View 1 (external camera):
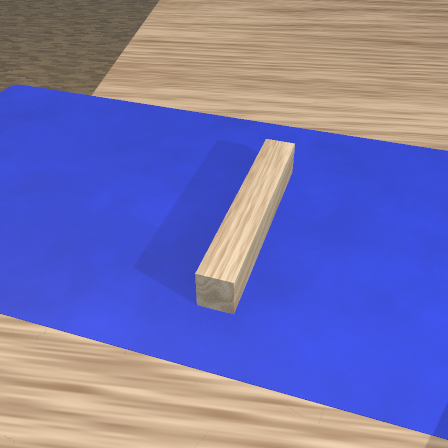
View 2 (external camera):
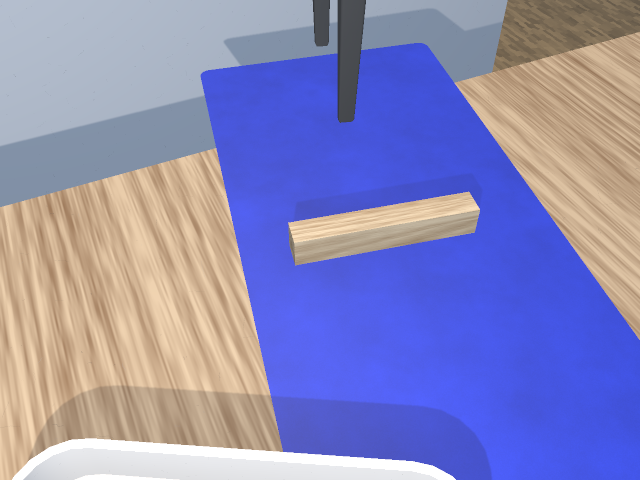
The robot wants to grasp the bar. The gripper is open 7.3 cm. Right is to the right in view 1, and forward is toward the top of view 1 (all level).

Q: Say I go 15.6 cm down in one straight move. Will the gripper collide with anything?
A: Yes
